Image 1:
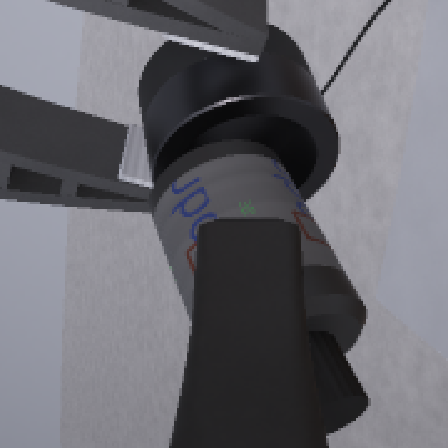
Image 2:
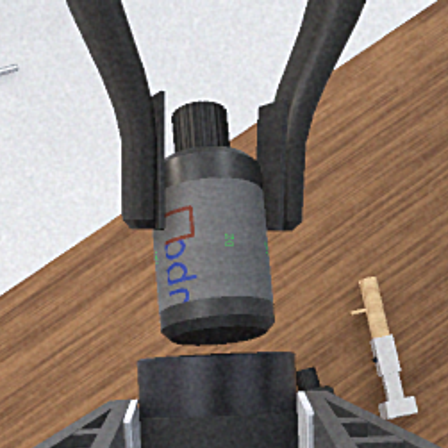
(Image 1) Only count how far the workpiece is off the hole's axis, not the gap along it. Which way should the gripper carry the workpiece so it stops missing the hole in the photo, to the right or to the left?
It should carry it to the right.

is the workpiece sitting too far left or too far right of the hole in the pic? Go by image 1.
too far left

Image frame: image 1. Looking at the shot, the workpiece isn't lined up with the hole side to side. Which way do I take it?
Right

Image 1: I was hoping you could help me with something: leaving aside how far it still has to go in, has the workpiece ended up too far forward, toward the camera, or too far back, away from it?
forward

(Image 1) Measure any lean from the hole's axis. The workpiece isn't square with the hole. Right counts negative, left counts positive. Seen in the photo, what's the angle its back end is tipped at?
-8°

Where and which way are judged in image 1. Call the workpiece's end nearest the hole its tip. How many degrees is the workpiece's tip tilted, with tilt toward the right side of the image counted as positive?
-8°

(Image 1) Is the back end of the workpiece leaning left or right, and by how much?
Right, 8°
